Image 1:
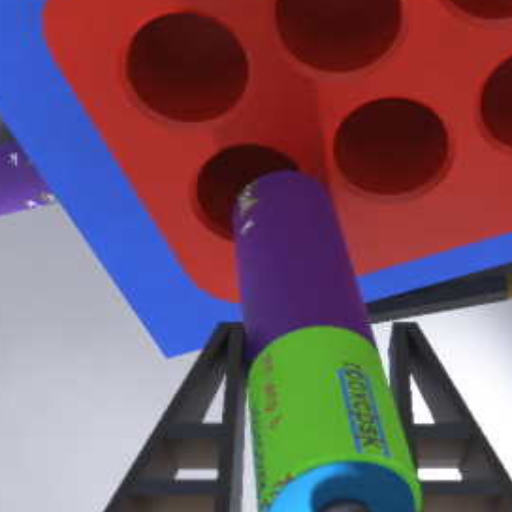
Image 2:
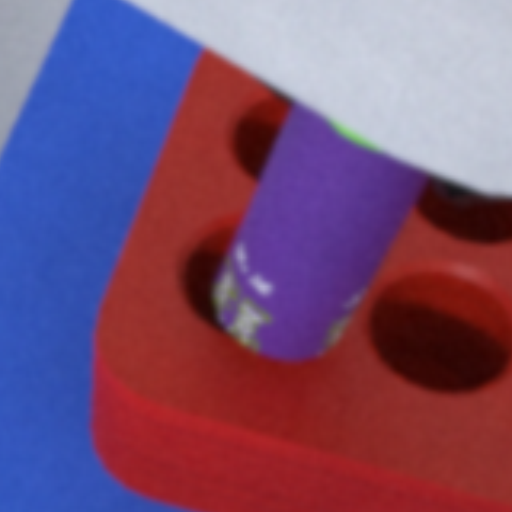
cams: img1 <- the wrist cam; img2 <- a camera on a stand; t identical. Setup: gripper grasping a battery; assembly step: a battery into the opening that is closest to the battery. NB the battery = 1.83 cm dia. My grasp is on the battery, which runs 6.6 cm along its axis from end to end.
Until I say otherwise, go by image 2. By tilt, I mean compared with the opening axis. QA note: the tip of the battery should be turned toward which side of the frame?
Right
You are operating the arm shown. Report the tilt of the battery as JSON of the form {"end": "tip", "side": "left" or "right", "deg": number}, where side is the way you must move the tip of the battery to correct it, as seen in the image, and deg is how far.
{"end": "tip", "side": "right", "deg": 10}
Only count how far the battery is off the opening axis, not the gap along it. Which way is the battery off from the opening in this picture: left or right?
right
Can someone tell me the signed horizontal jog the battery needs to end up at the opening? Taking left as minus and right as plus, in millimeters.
-3.8 mm
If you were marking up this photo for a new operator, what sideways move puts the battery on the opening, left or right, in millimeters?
Left, 3.8 mm
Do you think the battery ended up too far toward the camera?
Yes
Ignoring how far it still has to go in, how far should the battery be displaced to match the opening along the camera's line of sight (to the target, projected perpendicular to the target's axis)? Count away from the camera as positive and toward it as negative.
+5.4 mm
